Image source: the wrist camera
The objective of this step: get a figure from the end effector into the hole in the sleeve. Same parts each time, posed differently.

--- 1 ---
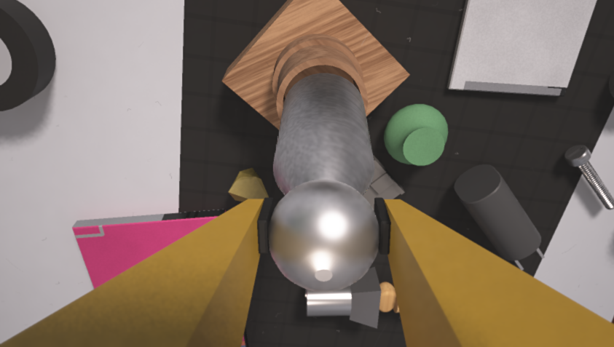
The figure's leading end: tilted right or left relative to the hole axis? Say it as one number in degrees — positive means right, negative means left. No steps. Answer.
5
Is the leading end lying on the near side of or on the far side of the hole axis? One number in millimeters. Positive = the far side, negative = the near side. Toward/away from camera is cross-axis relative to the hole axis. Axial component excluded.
0

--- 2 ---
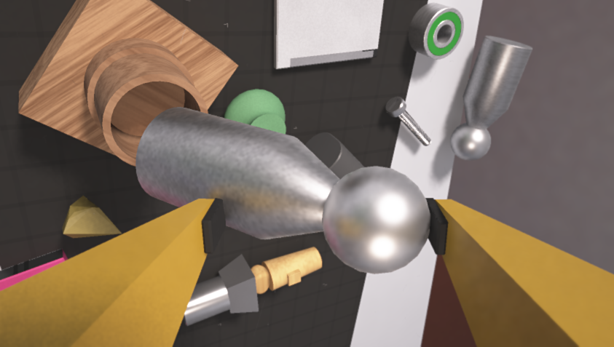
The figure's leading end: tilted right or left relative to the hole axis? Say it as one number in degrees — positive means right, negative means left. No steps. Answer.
-31
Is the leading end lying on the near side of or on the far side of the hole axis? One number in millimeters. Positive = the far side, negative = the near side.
2

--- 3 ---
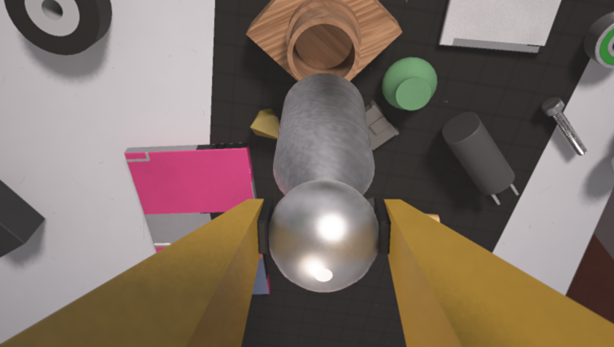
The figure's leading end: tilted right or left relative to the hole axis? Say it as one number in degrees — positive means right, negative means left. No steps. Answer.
0
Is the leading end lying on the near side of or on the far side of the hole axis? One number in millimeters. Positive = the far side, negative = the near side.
0

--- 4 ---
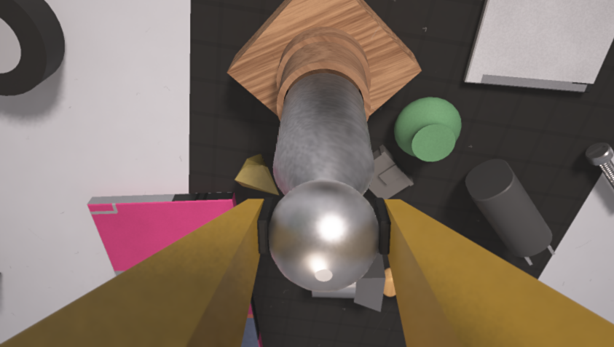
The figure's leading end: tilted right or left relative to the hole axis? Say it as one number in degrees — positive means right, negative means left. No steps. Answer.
0
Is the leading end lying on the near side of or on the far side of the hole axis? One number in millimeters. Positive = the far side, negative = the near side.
0

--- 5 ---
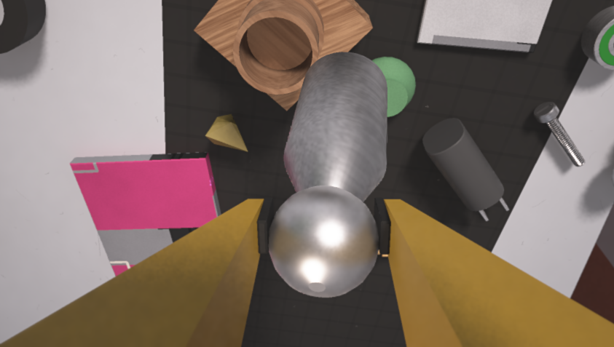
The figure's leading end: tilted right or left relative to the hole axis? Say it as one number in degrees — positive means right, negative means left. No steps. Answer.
5
